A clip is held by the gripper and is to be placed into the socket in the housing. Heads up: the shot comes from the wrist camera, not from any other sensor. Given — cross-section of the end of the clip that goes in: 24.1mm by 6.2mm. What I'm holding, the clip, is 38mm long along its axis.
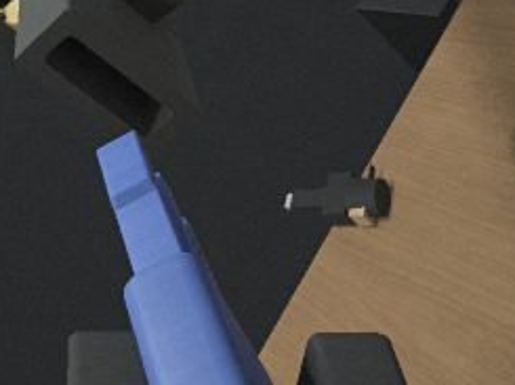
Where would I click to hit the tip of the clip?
[145, 189]

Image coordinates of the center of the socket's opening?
[109, 88]

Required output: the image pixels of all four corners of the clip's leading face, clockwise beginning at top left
[95, 150], [134, 129], [191, 226], [155, 245]

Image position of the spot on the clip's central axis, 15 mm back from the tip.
[179, 280]

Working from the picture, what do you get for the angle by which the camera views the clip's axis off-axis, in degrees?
47

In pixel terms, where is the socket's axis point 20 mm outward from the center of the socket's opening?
[120, 177]

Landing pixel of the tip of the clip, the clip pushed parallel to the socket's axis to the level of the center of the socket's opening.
[131, 101]

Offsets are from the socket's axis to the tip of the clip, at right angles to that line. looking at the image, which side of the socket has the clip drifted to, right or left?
right

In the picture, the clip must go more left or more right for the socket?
More left

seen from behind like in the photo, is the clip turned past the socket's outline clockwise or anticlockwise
clockwise

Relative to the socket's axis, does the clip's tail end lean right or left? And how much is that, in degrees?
9° right

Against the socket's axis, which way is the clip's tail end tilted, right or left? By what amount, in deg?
9° right

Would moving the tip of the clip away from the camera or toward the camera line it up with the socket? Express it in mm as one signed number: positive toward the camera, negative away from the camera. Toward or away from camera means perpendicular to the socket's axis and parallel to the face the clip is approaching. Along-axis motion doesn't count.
3
